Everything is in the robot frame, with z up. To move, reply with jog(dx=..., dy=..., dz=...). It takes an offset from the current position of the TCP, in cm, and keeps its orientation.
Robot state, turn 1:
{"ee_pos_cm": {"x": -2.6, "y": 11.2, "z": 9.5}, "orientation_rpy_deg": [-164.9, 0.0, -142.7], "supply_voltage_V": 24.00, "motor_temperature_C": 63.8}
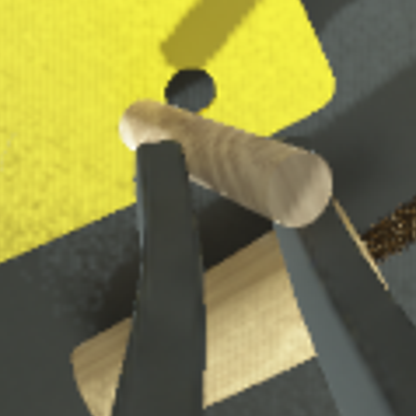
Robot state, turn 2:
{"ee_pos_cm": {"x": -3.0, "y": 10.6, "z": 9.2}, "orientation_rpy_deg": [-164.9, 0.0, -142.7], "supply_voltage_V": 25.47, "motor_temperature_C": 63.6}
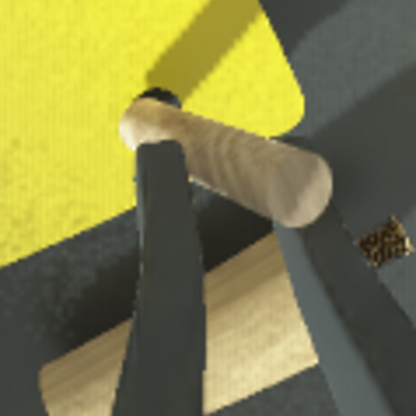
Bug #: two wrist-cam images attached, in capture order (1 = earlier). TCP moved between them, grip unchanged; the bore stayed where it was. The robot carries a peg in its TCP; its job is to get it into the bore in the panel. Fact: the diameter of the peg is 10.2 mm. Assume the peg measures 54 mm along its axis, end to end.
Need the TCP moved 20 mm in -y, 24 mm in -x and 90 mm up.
jog(dx=-2.4, dy=-2.0, dz=9.0)
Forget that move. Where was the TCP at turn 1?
{"x": -2.6, "y": 11.2, "z": 9.5}
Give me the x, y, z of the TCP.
{"x": -3.0, "y": 10.6, "z": 9.2}
